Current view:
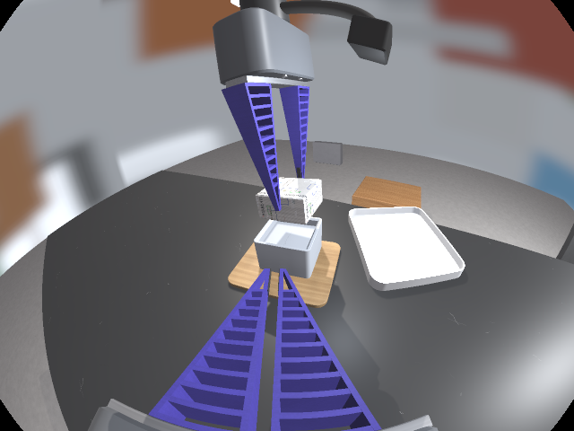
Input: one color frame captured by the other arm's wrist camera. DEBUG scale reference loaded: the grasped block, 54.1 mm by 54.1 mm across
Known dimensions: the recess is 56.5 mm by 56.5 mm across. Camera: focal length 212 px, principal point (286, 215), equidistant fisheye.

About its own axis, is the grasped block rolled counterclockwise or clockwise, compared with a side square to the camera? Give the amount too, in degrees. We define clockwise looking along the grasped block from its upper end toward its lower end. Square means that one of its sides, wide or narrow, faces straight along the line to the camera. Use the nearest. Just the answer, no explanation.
Clockwise, 28°

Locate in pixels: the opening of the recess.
(289, 229)

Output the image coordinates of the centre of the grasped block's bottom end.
(292, 209)

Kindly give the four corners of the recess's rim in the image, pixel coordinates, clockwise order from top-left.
(276, 214), (318, 219), (306, 247), (257, 239)

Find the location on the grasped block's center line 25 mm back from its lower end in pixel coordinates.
(289, 189)

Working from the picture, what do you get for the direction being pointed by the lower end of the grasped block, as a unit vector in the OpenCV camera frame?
[0.12, 0.87, 0.48]

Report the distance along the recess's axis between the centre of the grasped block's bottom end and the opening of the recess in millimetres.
25 mm

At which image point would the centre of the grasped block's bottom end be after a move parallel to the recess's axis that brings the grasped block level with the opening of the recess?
(293, 228)
